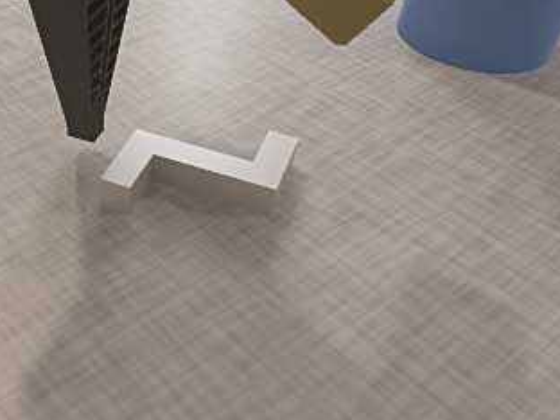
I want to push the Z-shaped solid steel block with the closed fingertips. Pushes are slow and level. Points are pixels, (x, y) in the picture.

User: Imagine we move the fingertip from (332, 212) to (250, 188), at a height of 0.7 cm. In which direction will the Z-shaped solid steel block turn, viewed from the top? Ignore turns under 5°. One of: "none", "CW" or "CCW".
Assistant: none
